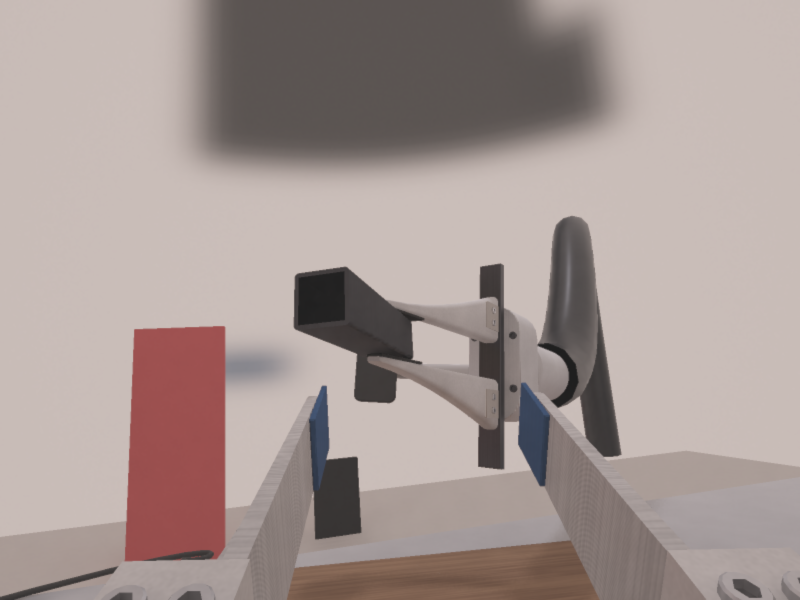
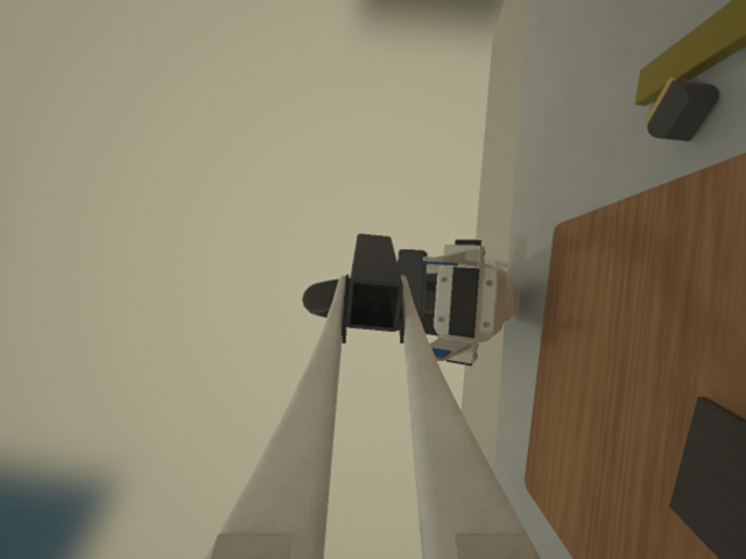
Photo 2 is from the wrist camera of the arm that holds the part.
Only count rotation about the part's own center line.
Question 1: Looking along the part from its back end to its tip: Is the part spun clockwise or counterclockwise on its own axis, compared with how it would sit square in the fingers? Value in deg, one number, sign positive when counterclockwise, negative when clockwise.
-6

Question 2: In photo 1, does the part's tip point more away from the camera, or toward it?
Toward
